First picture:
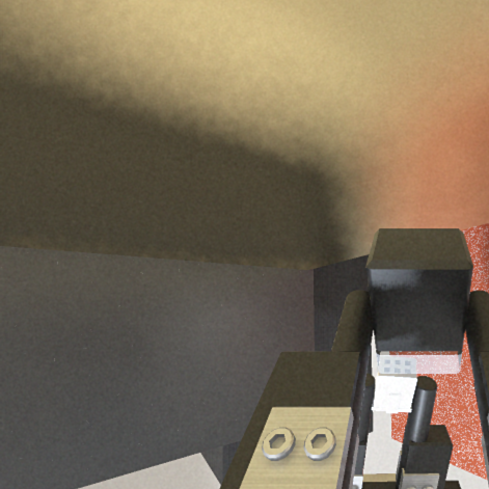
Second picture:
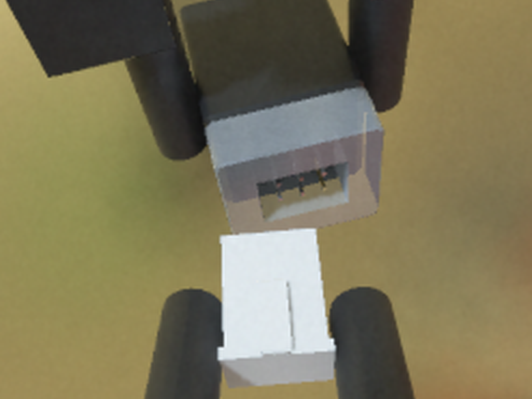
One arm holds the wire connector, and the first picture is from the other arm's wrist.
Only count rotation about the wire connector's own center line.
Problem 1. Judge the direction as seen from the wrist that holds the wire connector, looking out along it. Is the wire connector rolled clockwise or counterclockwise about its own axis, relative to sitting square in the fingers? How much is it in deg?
3° counterclockwise
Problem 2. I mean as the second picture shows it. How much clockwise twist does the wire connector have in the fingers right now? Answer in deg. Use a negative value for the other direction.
-3
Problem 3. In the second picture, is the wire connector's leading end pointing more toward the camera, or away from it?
Away
